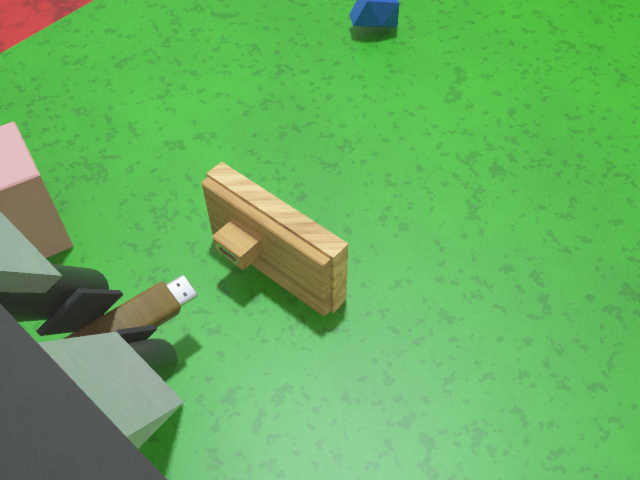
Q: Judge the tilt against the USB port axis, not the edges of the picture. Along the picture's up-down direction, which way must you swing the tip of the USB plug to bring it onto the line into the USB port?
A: Upward
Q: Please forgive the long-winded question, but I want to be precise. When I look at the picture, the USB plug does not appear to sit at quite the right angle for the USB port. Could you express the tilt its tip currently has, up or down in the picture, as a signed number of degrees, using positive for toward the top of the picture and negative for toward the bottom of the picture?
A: -9°
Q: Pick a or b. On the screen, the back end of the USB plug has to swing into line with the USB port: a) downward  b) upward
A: a
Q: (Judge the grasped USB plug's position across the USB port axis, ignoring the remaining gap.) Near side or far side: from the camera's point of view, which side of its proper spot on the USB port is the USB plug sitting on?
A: Near side
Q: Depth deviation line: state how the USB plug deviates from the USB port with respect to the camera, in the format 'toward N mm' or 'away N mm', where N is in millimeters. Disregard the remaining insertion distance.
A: toward 6 mm
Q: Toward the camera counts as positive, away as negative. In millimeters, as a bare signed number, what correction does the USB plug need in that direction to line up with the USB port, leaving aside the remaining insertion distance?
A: -6
